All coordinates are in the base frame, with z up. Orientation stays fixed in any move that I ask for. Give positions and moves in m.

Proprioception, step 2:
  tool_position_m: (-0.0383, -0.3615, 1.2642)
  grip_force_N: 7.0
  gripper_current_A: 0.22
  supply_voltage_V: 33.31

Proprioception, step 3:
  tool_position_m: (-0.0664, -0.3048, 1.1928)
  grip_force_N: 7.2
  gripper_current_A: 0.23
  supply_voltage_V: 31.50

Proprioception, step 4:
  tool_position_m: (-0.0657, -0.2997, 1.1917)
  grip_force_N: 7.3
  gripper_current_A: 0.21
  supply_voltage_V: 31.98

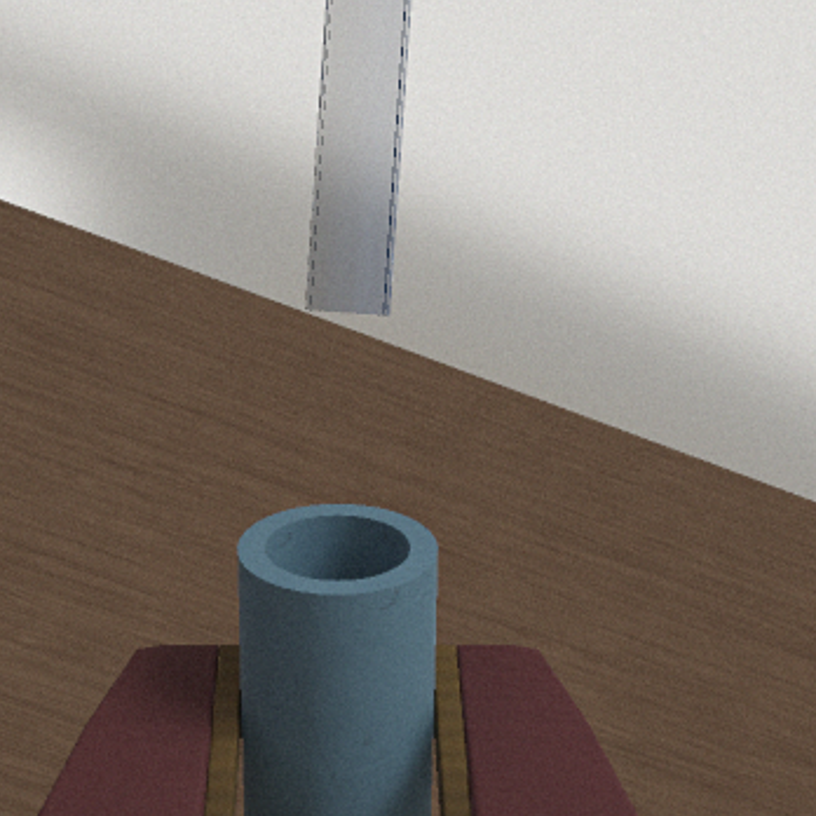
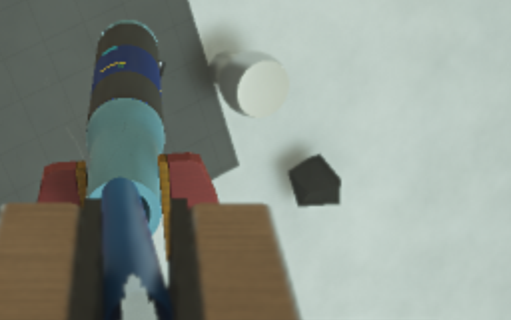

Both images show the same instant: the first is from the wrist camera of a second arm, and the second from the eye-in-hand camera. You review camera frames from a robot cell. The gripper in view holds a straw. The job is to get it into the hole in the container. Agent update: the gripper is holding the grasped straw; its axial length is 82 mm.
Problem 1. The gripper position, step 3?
(-0.0664, -0.3048, 1.1928)
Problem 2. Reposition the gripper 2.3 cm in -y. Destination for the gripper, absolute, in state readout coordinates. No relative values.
(-0.0657, -0.3227, 1.1917)
